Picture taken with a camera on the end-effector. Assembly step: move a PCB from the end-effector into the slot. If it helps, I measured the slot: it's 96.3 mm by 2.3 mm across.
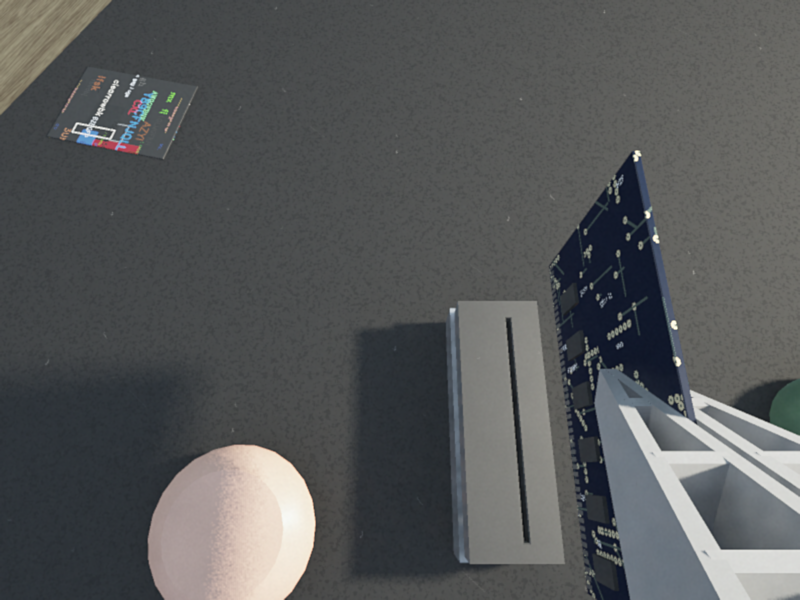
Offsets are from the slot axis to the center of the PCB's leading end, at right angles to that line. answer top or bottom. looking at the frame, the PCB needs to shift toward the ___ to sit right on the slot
top

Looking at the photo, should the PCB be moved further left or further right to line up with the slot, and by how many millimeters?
Further right, 0.7 mm
